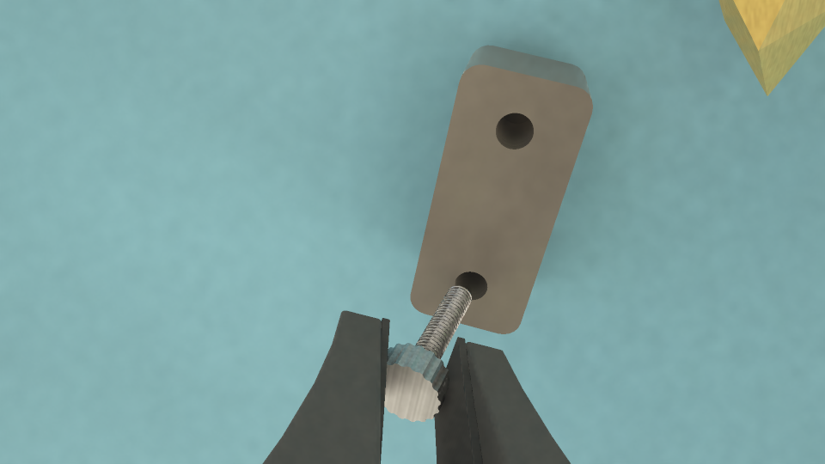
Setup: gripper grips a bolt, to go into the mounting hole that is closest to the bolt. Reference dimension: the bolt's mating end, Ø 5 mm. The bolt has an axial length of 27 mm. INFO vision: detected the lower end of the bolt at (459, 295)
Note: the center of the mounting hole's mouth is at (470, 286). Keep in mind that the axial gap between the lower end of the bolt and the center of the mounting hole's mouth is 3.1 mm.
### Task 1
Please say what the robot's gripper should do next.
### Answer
Swing the bolt's tail end 11° right and 7° to the near side, pivoting on its tip. Shift the bolt 2 mm right and 1 mm to the near side. Then push it straight in.

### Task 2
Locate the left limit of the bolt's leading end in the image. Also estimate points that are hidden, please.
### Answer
(448, 291)

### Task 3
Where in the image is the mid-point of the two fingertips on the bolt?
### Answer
(412, 361)

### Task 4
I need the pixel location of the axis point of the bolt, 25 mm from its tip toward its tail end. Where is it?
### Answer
(408, 386)

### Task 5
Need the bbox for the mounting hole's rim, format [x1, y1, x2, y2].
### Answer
[454, 271, 487, 300]

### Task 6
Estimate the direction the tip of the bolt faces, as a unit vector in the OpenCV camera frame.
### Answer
[0.38, -0.49, 0.78]

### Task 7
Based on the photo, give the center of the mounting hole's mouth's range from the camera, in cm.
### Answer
12.2 cm

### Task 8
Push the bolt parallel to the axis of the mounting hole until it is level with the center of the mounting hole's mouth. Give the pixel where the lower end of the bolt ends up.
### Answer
(461, 287)

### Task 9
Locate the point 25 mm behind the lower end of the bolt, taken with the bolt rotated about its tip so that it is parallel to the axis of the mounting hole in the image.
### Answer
(441, 381)

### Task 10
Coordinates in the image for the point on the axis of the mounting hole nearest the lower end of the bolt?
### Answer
(469, 294)

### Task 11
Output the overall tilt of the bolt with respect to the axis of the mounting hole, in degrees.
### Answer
13°
